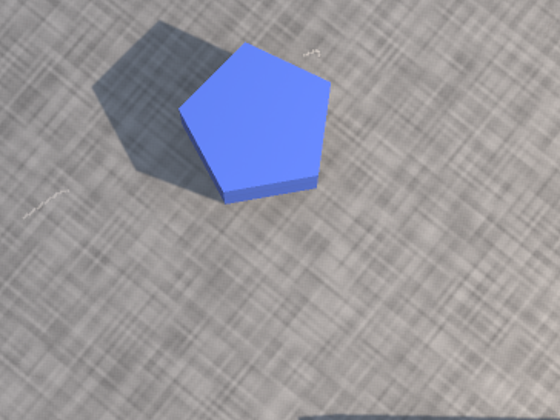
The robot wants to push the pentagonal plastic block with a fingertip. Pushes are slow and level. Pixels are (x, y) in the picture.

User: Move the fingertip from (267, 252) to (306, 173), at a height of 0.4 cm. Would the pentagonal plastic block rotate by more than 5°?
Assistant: Yes
